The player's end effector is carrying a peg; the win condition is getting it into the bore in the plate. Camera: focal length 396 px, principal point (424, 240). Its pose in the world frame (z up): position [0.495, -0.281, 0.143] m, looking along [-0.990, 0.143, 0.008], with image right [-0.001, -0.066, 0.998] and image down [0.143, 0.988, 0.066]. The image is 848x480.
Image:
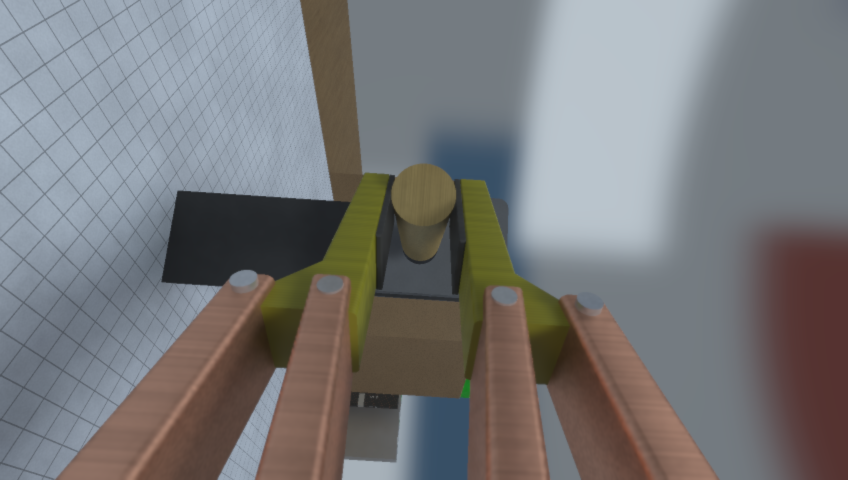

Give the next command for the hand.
It's lined up and straight, so guide it straight in.
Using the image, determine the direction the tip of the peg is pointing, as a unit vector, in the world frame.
[-0.95, 0.31, 0.00]
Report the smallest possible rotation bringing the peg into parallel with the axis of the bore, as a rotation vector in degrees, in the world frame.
[0, 0, 0]
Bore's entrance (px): (420, 246)
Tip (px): (420, 242)
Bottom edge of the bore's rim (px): (420, 264)
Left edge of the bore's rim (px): (402, 246)
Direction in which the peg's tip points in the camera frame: [-0.02, 0.17, 0.99]
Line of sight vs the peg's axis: 10°
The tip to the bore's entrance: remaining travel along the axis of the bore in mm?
Hard to tell from nearly end-on: about 0 to 17 mm. A side view would help.
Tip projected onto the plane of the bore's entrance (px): (420, 246)
